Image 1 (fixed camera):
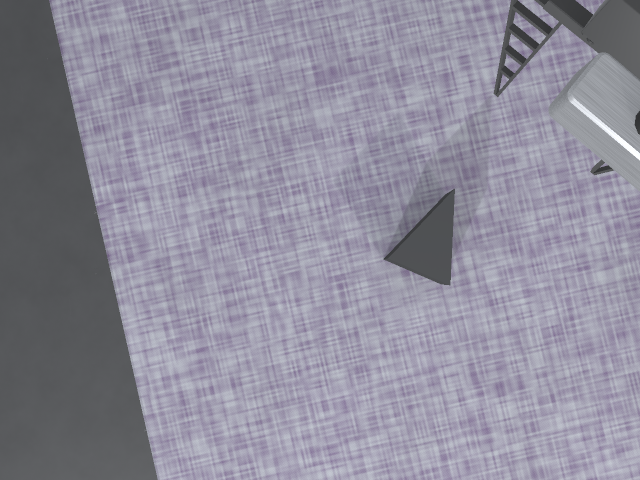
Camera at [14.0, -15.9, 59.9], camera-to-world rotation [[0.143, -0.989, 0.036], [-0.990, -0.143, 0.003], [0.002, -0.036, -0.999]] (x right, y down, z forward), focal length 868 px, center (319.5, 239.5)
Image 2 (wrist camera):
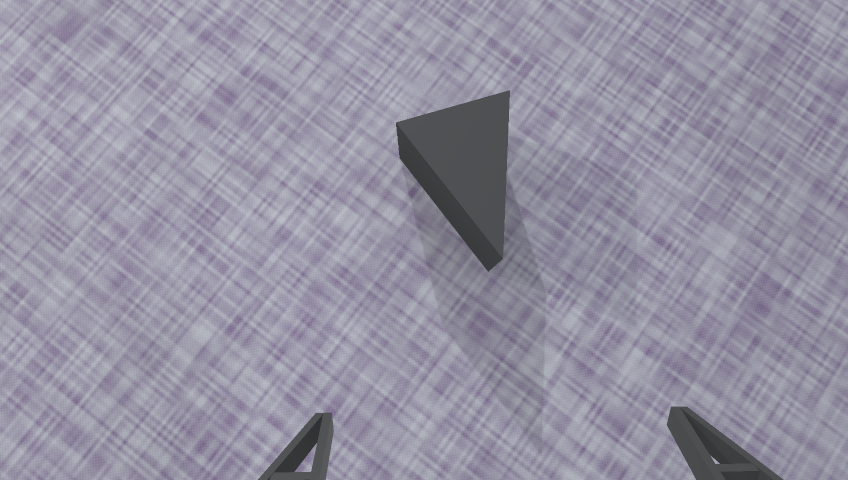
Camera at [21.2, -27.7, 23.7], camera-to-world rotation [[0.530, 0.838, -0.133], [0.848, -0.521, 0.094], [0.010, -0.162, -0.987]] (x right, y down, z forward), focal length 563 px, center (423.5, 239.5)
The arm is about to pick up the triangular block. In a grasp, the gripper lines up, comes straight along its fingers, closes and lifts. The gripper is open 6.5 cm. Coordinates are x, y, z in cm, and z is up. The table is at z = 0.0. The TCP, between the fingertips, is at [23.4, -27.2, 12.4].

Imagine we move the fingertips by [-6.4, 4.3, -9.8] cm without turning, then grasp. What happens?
It's held firmly, and lifts cleanly.

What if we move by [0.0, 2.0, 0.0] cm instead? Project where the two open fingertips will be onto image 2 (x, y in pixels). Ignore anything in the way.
[421, 365] and [750, 359]

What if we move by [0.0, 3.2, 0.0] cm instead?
[471, 333] and [797, 328]

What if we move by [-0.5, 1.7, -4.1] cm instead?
[399, 346] and [640, 342]

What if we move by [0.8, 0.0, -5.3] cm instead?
[374, 416] and [602, 412]

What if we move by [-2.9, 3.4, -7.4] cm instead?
[411, 255] and [604, 252]

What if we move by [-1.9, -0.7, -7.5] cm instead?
[319, 346] and [517, 343]
